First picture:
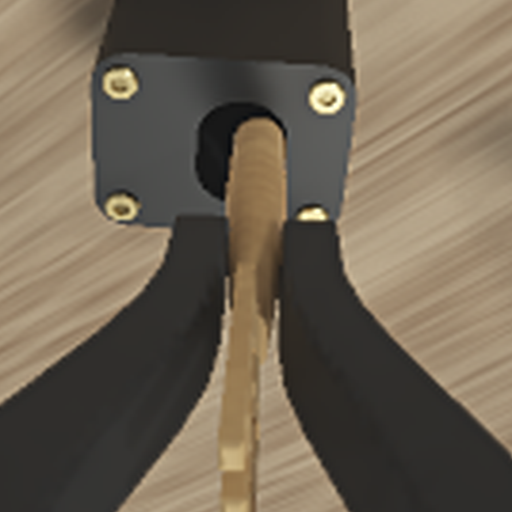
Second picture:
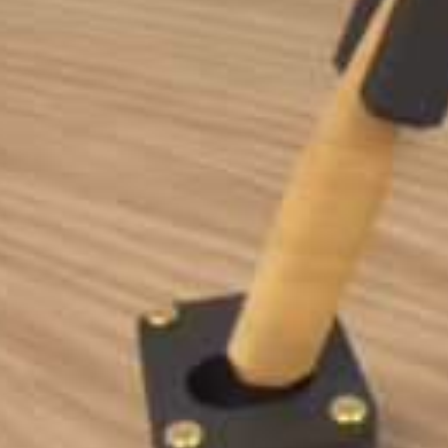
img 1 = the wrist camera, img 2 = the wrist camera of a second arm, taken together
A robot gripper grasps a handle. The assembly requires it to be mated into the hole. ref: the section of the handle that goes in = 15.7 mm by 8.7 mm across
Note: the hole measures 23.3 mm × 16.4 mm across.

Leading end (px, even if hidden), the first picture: (260, 155)
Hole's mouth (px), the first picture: (240, 154)
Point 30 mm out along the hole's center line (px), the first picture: (232, 265)
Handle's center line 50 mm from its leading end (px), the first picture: (254, 255)
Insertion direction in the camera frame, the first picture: [0.11, -0.54, 0.84]
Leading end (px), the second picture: (263, 376)
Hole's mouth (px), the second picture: (249, 377)
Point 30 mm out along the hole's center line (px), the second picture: (240, 232)
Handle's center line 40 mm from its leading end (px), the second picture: (343, 174)
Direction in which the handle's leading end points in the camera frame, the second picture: [-0.33, 0.75, 0.57]
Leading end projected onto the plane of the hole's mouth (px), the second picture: (264, 387)
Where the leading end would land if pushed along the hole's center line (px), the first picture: (261, 147)
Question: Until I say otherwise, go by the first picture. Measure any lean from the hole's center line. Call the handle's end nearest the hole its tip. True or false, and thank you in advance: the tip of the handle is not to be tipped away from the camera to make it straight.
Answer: True
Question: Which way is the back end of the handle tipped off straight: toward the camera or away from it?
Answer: The back end is tipped toward the camera.
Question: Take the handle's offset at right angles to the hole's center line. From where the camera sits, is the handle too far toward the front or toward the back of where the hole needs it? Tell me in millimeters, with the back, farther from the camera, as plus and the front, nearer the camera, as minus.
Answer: -1.9 mm
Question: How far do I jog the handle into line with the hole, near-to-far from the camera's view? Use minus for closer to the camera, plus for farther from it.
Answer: +1.9 mm
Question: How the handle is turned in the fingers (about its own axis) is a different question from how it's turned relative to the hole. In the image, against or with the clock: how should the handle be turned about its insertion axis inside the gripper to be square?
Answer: with the clock
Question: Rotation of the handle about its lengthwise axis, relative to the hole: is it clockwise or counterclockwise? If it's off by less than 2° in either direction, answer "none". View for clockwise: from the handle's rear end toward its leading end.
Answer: Counterclockwise
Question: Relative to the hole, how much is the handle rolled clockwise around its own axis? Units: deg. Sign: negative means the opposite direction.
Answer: -7
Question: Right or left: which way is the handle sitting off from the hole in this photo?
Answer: right
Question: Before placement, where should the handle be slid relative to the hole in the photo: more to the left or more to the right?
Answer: It should be slid more to the left.
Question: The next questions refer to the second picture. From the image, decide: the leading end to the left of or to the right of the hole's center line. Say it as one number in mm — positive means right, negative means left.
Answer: +2.4
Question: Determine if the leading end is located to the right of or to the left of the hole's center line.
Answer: Right
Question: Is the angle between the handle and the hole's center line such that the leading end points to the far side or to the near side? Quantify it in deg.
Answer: Near side, 4°
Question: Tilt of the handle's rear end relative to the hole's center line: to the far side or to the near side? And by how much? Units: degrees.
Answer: Far side, 4°
